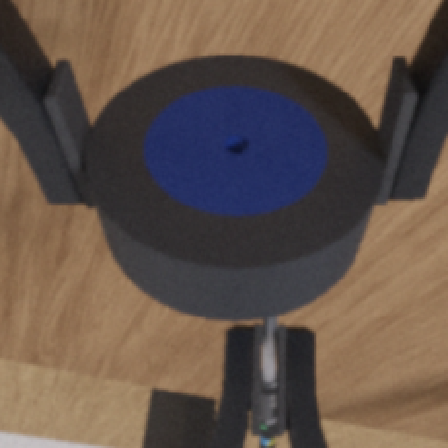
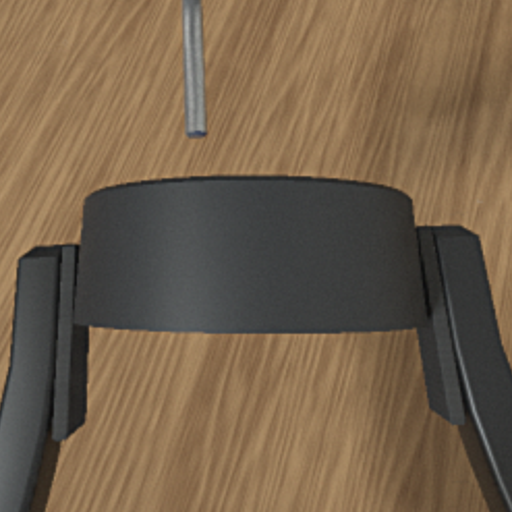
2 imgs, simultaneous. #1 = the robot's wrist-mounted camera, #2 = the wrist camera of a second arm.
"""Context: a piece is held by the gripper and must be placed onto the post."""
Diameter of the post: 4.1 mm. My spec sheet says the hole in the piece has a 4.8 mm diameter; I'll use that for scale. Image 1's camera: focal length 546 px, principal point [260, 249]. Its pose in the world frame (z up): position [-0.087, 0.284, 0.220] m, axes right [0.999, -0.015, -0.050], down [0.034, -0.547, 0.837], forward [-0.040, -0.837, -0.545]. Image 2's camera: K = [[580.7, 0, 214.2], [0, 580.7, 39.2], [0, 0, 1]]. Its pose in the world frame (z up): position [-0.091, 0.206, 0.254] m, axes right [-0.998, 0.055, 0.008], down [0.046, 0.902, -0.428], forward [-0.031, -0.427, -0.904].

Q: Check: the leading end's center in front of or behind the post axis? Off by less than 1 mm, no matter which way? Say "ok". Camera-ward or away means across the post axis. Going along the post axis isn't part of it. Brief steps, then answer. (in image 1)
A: Image 1: leading end at [235, 208], post at [272, 262]
Image 2: leading end at [245, 201], post at [196, 137]
Let g be the gap along the axis, d the offset away from image 1's camera, and s the offset to the right in image 1
s ≈ -8.0 mm
In image 1 it looks 11.7 mm out along the axis: 0.56 g + 0.82 d + 0.05 s = 11.7
In image 2 it looks 11.8 mm out along the axis: 0.97 g + 0.23 d + 0.02 s = 11.8
Solving: g = 10.5 mm, d = 7.6 mm
So: behind

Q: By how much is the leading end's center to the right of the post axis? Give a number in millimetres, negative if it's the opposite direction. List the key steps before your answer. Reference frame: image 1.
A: Leading end at [235, 208], post at [272, 262]
Gap along the axis ≈ 10.5 mm
Pushed straight on, it lands at [237, 237]
Its miss has a component of 34.1 px to the left
Scale that way ≈ 4.28 px/mm
Offset = 34.1 / 4.28 = 8.0 mm
So: -8.0

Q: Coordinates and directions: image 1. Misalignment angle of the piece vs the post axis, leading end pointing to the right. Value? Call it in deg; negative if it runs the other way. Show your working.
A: Leading end at [235, 208]
10 mm back along its center line: [236, 177]
If it were straight, that would be at [233, 177]
The difference has a component of 2.4 px to the right
At about 4.83 px/mm, that's 2.4 / 4.83 = 0.5 mm
Its tail end leans asin(0.5 / 10) = 3° that way, so its leading end points to the left
So: -3
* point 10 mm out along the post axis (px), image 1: [272, 236]
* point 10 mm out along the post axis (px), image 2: [198, 195]
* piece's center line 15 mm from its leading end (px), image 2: [247, 292]
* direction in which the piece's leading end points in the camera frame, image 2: [0.00, -0.92, 0.39]
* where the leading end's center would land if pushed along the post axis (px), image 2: [242, 144]
